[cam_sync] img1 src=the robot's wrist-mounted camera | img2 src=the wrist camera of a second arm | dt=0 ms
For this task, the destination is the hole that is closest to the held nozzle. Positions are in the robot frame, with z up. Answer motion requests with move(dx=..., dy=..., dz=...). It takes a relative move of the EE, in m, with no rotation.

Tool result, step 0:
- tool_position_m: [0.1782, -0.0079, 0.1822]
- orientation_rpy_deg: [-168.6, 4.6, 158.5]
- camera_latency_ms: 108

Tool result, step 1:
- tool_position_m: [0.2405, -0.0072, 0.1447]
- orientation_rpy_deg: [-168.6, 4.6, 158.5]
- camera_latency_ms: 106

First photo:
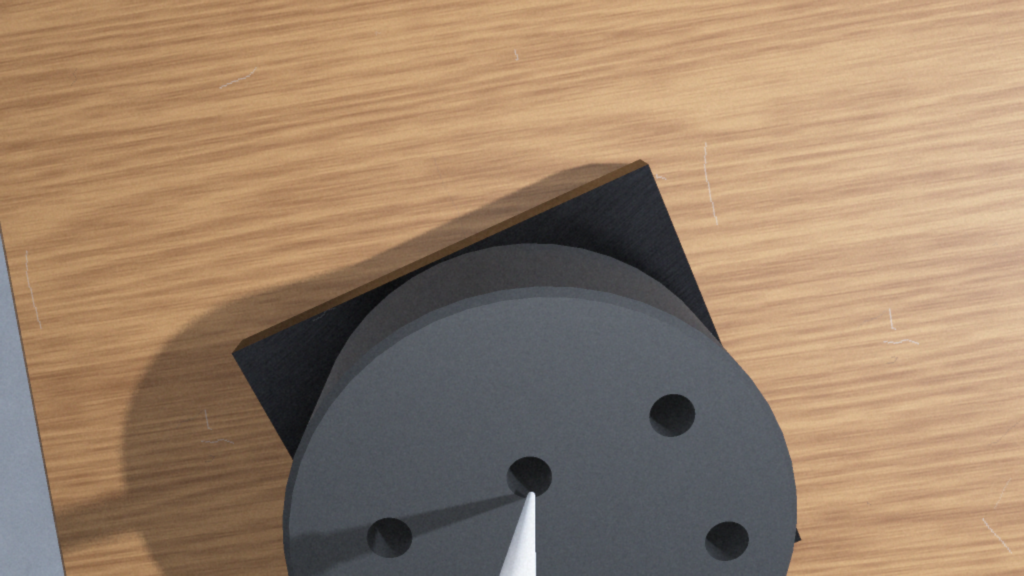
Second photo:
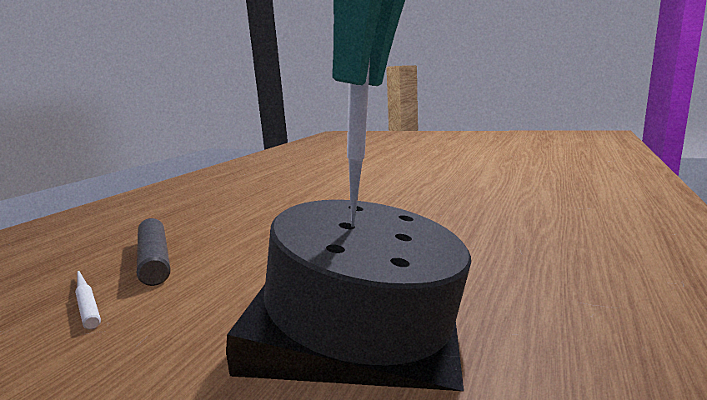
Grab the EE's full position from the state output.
[0.2405, -0.0072, 0.1447]
